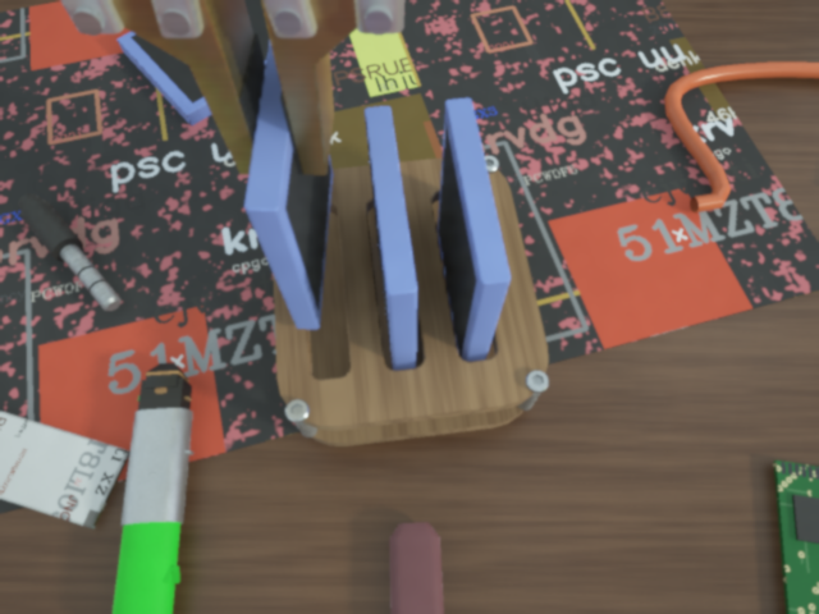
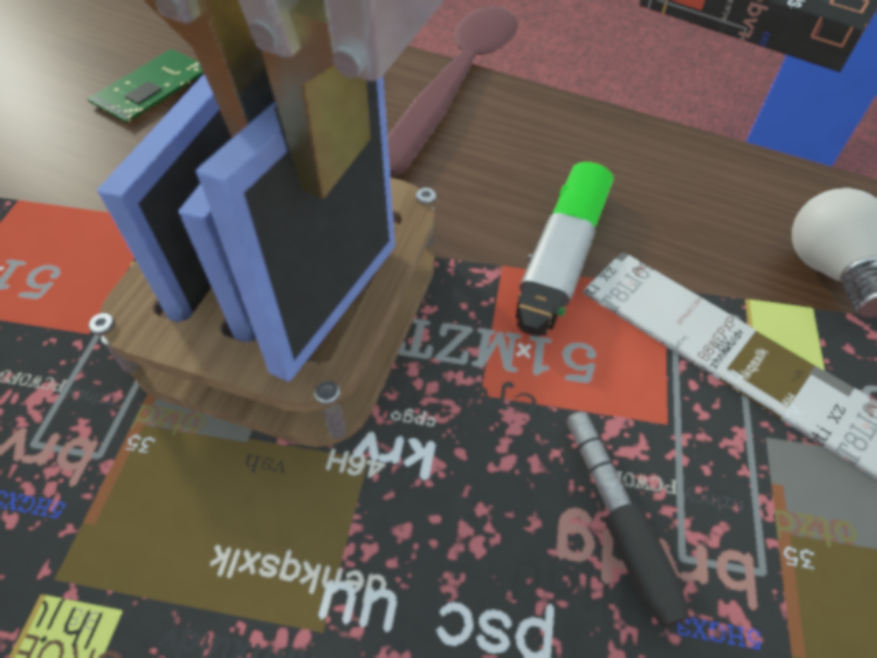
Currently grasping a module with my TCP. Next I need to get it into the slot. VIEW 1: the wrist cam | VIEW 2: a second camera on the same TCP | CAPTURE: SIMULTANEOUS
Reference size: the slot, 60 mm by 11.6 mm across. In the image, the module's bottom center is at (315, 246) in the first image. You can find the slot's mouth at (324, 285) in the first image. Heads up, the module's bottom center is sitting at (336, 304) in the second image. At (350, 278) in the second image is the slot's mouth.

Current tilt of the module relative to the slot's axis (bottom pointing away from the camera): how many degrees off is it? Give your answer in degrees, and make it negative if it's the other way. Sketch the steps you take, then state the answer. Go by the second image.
If it were straight, the module would be seen about 39° from end-on
It's seen about 41° from end-on
Its top leans 41 - 39 = 2° away from the camera, so its bottom points toward the camera
Final answer: -2

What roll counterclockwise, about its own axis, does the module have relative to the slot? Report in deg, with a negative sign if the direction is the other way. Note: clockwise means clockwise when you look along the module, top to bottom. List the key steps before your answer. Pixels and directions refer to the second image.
Across its bottom, its midline runs from (326, 299) to (347, 308)
Matched to the slot, that would run from (325, 301) to (348, 307)
So it's rolled about 9° clockwise
Final answer: -9

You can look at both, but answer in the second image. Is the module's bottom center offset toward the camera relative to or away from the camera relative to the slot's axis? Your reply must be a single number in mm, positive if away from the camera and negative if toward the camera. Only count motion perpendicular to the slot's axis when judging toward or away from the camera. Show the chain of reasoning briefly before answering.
The second image: bottom at (336, 304), slot at (350, 278)
The first image: bottom at (315, 246), slot at (324, 285)
Let g be the gap along the axis, d the offset away from the second image's camera, and s the offset to the right in the second image
s ≈ -5.2 mm
In the second image it looks -6.6 mm out along the axis: 0.65 g + 0.76 d + 0.02 s = -6.6
In the first image it looks 12.3 mm out along the axis: 0.48 g - 0.82 d - 0.32 s = 12.3
Solving: g = 3.1 mm, d = -11.2 mm
Final answer: -11.2

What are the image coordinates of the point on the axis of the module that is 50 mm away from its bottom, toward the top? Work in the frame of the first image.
(288, 143)

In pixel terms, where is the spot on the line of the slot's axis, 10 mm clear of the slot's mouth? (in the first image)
(319, 269)

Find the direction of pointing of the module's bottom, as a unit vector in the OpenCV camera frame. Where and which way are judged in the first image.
[-0.01, 0.39, 0.92]

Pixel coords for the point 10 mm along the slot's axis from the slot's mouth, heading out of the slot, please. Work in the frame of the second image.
(346, 255)

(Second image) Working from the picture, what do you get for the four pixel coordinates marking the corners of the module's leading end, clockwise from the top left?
(376, 238), (396, 245), (289, 382), (267, 372)

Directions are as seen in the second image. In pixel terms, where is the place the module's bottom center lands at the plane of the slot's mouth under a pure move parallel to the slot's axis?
(338, 310)

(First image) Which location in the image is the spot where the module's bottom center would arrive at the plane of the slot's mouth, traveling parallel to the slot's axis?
(317, 251)
